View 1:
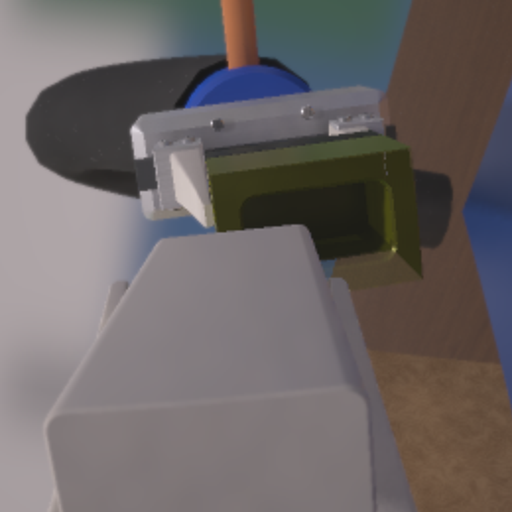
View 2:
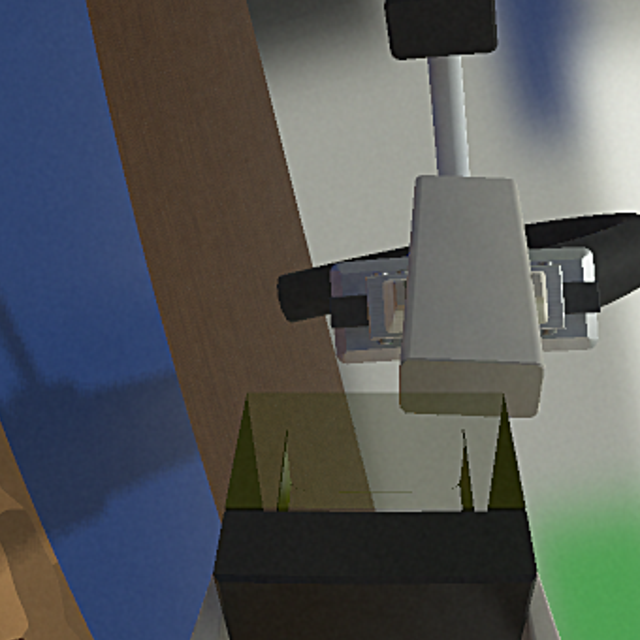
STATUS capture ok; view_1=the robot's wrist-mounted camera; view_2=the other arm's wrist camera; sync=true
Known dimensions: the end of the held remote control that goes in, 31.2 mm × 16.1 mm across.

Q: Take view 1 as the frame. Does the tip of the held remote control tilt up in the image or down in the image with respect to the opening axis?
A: Down

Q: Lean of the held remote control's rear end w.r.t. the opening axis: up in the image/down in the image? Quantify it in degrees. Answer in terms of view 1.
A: Up, 2 degrees

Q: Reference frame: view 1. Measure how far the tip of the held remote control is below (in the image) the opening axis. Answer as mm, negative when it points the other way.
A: 3.4

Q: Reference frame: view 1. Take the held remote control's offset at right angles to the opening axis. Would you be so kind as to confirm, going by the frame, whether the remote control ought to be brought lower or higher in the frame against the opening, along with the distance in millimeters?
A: Higher, 3.4 mm

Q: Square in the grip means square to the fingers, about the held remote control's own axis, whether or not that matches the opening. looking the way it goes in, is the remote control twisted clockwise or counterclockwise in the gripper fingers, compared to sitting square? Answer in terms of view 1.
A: counterclockwise

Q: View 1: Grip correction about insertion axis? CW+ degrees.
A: +6°

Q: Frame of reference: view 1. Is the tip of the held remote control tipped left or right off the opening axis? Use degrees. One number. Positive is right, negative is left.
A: 5
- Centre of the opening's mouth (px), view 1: (319, 229)
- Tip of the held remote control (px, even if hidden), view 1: (235, 270)
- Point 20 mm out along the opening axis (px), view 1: (335, 250)
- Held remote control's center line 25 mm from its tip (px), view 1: (231, 302)
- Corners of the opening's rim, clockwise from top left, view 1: (240, 199), (388, 179), (395, 258), (251, 280)
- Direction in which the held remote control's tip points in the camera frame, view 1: [0.03, -0.10, 0.99]
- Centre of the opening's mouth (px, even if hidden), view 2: (375, 454)
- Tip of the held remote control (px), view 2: (471, 389)
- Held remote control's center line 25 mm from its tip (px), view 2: (469, 322)
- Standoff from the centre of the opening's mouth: 21.3 mm
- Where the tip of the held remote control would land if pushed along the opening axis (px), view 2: (481, 457)
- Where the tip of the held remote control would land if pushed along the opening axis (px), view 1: (229, 245)

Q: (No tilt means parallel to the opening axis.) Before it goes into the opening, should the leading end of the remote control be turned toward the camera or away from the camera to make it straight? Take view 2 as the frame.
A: toward

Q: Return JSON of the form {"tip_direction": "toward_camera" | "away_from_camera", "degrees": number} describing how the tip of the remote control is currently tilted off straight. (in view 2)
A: {"tip_direction": "away_from_camera", "degrees": 3}

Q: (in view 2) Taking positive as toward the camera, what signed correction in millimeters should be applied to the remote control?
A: +2.7 mm
